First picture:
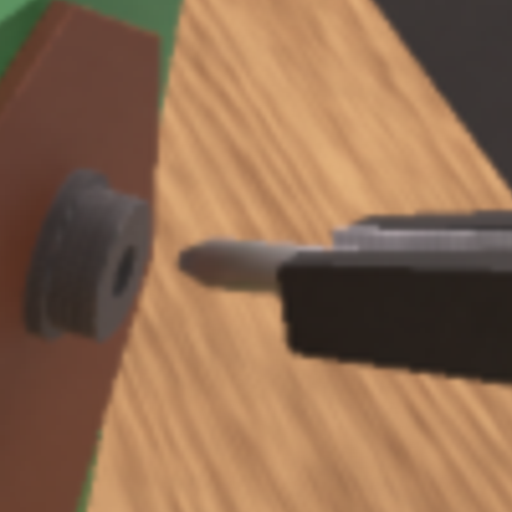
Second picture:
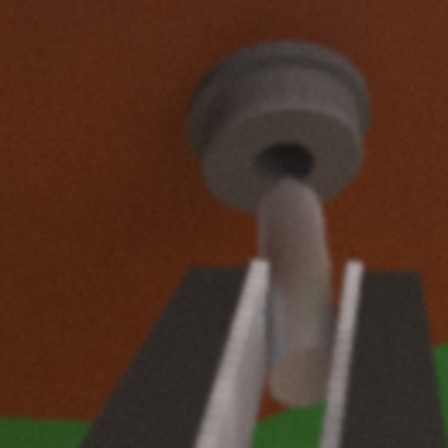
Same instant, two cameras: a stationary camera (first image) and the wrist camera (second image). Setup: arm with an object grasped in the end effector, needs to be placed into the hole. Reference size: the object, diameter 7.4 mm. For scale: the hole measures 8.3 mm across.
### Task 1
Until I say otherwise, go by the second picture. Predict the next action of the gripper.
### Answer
Swing the object's back end 12° to the far side, pivoting on its tip. Shift the object 4.3 mm to the far side. Then guide it straight in.
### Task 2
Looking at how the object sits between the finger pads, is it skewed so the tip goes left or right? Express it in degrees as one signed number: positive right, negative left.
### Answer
-12
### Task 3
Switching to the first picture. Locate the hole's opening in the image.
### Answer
[124, 272]
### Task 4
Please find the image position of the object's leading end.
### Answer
[180, 260]
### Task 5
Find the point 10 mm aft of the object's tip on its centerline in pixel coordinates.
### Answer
[250, 266]
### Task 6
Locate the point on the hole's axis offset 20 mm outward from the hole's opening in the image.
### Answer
[258, 312]
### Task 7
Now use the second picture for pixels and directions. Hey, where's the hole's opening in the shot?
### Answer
[283, 164]
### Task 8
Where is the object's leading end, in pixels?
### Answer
[286, 187]
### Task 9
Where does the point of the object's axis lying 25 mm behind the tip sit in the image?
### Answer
[303, 340]
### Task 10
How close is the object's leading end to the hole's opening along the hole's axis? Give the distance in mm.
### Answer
7.7 mm
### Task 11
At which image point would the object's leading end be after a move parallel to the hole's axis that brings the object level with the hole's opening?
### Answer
[282, 141]
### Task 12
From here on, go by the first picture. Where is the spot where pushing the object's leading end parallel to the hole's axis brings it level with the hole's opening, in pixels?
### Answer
[129, 245]
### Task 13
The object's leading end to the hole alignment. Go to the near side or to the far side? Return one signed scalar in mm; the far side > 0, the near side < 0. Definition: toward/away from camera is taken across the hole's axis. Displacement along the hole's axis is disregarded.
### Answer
+1.8
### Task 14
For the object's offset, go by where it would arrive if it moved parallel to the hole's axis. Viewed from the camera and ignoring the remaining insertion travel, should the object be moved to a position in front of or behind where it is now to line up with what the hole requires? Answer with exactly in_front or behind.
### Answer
behind
